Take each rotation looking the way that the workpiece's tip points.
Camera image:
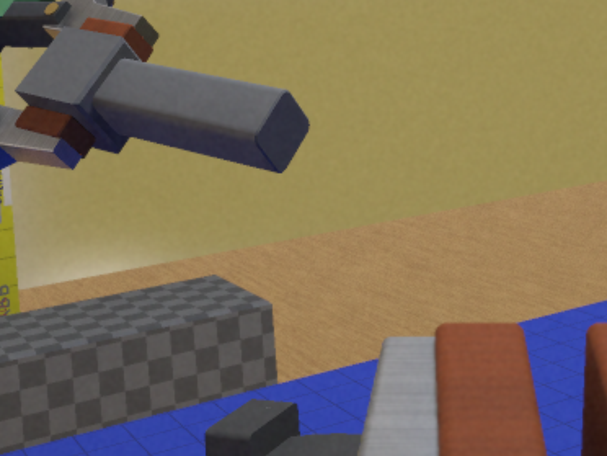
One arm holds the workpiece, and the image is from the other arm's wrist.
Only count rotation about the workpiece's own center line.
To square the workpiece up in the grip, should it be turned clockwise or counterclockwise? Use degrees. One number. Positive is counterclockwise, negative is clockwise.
-3

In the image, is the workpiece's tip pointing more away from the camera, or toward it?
Toward
